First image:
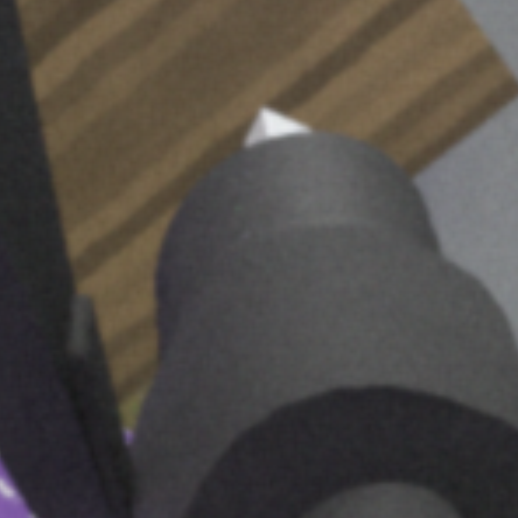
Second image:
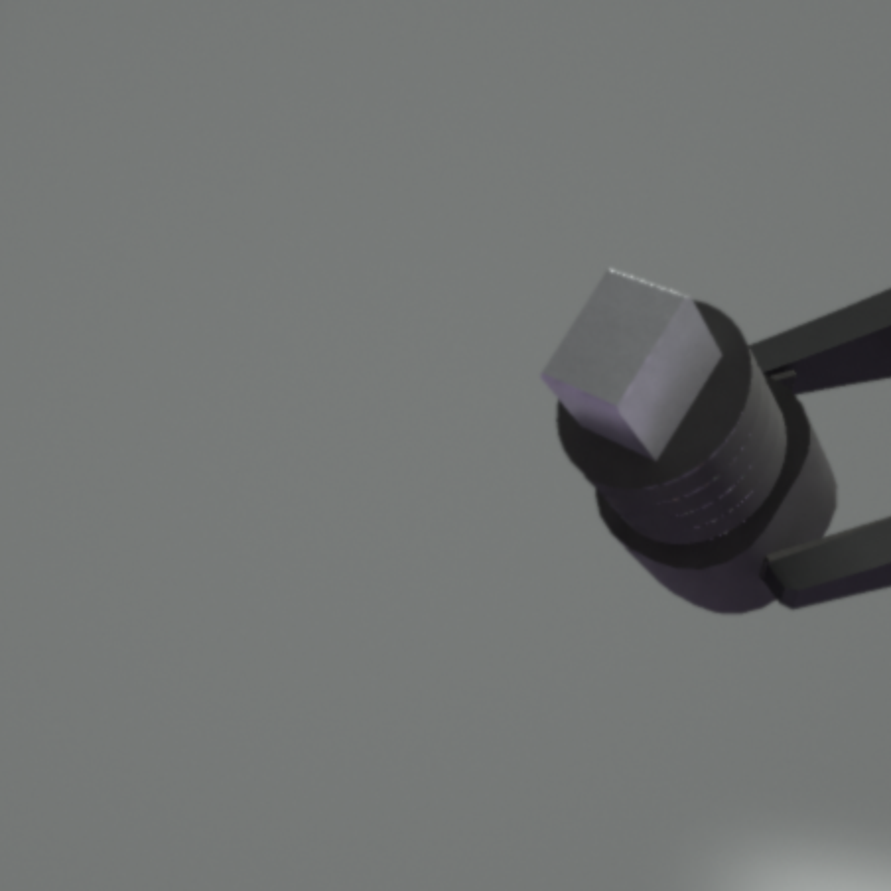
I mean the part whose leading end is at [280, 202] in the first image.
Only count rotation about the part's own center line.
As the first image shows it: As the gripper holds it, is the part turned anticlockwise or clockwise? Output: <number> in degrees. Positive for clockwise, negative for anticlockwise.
27
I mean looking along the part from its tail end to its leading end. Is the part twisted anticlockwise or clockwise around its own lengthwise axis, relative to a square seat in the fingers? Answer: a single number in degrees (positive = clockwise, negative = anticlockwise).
27
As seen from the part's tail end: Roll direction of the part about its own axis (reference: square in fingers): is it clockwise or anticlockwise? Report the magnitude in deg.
27° clockwise
